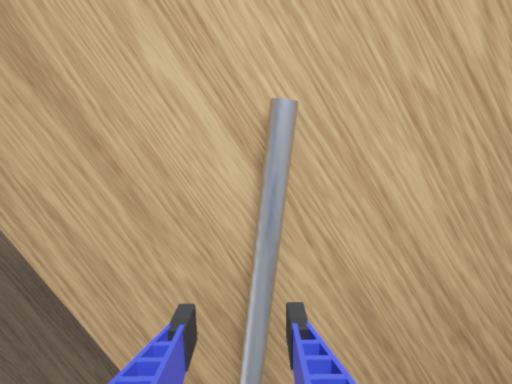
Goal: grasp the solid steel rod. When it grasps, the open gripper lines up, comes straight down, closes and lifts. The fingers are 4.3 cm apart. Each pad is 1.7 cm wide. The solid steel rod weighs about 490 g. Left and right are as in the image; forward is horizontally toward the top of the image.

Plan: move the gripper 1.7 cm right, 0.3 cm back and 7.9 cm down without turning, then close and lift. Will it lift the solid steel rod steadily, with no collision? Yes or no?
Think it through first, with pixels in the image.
Open fingertips: [242, 260] and [298, 259]
Their height above the table: 0.7 cm
Way in: clear.
The fingers overlap it by 1.2 cm from their tips.
Width at the pads: 2.0 cm
Once gripped, the pads press on it about 5° from head-on.
Weight: about 490 g
Center of mass: [266, 253], 0.6 cm horizontally from the middle of where it's gripped
The pads can hold that.
Answer: Yes

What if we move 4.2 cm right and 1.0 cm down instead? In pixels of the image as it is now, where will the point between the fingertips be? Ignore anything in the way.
[323, 309]

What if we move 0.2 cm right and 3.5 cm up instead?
[242, 381]

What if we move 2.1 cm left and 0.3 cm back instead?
[198, 326]
